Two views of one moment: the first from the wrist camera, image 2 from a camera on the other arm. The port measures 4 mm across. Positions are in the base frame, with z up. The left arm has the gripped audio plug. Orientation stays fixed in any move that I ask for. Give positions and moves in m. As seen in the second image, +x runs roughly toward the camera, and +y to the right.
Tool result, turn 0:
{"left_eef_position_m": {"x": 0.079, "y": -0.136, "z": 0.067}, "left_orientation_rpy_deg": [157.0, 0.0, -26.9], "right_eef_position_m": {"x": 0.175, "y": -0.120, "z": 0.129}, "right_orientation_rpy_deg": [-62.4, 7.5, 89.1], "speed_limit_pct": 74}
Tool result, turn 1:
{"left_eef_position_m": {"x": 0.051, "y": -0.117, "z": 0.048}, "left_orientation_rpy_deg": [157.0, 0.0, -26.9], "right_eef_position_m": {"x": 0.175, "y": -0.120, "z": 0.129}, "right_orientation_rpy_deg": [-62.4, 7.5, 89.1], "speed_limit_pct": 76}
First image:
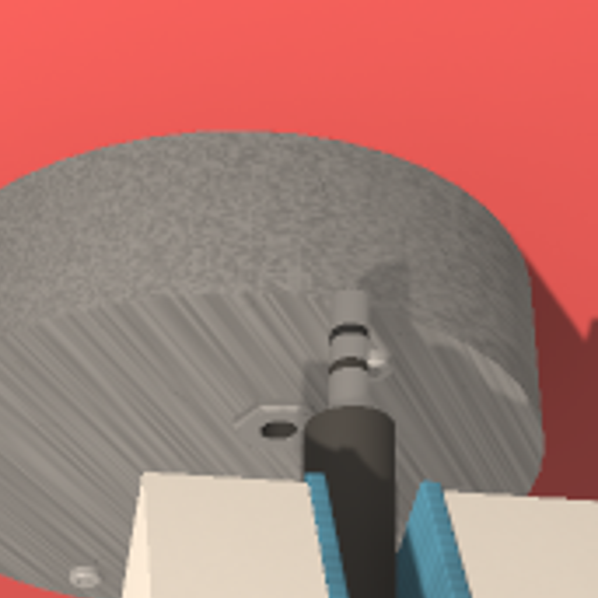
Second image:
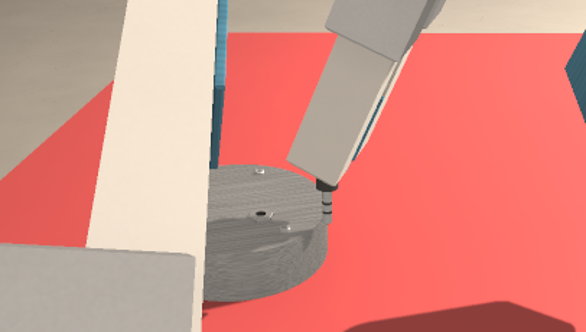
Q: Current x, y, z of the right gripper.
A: {"x": 0.175, "y": -0.120, "z": 0.129}
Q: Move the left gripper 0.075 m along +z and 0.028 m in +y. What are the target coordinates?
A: {"x": 0.051, "y": -0.089, "z": 0.123}
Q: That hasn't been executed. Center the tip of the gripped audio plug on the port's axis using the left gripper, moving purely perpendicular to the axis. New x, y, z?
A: {"x": 0.038, "y": -0.140, "z": 0.048}
